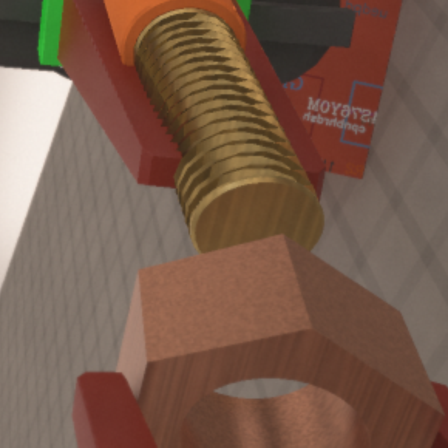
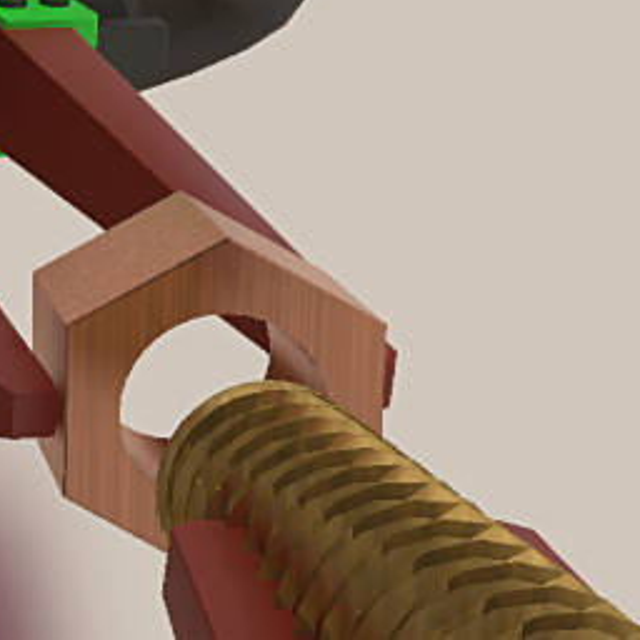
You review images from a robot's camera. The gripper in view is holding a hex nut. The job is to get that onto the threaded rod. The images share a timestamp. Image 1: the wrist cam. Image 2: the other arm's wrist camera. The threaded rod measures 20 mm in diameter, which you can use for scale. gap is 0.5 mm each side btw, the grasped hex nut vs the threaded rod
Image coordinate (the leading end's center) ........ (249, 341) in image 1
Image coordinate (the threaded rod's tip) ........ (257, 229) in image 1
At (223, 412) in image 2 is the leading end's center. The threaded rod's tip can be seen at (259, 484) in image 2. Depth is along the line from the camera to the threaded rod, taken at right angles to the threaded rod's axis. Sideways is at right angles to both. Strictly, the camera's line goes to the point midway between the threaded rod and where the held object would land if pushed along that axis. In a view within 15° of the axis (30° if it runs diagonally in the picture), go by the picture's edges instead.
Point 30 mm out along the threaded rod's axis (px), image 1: (323, 389)
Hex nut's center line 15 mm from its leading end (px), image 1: (269, 430)
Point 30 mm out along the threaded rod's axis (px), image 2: (132, 367)
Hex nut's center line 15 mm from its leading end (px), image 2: (180, 356)
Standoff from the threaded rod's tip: 21.1 mm
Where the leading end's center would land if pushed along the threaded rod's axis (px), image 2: (326, 501)
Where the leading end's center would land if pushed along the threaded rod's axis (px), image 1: (213, 235)

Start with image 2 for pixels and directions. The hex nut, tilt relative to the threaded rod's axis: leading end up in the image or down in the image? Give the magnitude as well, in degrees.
Down, 6 degrees

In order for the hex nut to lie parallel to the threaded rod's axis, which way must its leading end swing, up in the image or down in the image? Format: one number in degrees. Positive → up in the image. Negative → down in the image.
+6

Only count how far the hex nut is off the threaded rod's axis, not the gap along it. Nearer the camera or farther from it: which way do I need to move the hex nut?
Nearer the camera.

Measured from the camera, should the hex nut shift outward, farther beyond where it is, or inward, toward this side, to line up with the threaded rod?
Inward

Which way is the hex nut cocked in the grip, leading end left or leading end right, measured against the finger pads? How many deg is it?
Left, 12 degrees

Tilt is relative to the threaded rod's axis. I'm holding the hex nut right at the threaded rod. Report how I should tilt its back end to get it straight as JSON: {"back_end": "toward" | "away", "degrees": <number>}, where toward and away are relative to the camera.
{"back_end": "toward", "degrees": 3}

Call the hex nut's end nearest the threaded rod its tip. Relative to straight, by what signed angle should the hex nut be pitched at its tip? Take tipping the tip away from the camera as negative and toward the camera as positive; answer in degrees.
-3°

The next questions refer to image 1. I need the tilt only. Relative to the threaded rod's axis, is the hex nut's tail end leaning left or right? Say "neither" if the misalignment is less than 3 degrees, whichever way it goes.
Left

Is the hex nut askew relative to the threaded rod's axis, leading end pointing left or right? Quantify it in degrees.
Right, 4 degrees
